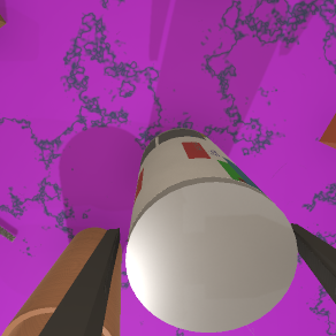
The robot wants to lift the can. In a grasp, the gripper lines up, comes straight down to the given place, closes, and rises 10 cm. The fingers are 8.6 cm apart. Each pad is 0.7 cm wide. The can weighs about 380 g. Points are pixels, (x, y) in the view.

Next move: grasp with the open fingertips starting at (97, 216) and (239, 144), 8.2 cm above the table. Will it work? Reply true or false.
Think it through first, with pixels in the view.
Way in: clear.
The fingers overlap it by 2.8 cm from their tips.
They meet a corner or a slope.
That's too steep for friction to hold.
Answer: false
